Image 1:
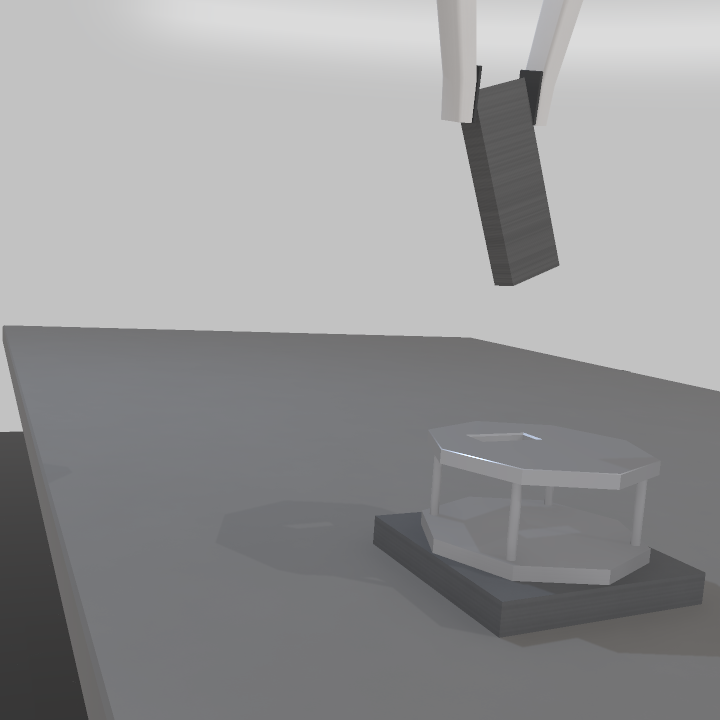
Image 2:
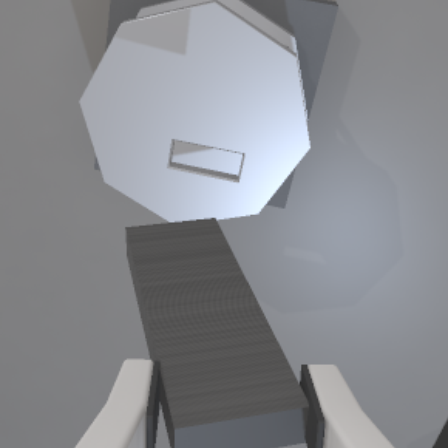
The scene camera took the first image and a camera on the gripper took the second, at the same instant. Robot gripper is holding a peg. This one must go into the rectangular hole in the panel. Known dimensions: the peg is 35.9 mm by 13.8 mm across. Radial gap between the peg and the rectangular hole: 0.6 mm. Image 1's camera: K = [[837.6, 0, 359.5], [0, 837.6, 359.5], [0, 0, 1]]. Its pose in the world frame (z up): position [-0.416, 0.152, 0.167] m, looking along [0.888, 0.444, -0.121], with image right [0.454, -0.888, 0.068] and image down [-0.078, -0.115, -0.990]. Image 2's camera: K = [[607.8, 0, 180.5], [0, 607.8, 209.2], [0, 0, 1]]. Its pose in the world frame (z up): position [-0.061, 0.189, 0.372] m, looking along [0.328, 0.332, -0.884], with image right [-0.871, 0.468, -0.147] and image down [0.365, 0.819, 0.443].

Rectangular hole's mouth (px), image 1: (504, 437)
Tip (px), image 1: (527, 275)
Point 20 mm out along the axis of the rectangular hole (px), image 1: (507, 401)
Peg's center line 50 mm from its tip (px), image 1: (509, 182)
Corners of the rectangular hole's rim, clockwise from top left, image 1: (467, 435), (523, 433), (539, 439), (483, 441)
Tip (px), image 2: (171, 237)
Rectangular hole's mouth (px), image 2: (205, 161)
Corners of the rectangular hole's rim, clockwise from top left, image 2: (173, 140), (243, 155), (237, 180), (169, 166)
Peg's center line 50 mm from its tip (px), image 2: (199, 316)
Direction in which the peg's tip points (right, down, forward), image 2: [-0.20, -0.48, 0.85]
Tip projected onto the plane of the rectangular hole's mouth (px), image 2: (198, 156)
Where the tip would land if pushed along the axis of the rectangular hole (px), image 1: (512, 437)
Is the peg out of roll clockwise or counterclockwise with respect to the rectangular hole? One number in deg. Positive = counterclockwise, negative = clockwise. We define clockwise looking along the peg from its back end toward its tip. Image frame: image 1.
9
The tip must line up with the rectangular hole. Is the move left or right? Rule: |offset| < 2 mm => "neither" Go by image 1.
Left
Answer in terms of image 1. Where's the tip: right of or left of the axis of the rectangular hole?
Right
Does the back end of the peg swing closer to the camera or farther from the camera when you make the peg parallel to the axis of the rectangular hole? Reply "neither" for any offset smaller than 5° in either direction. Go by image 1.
Farther
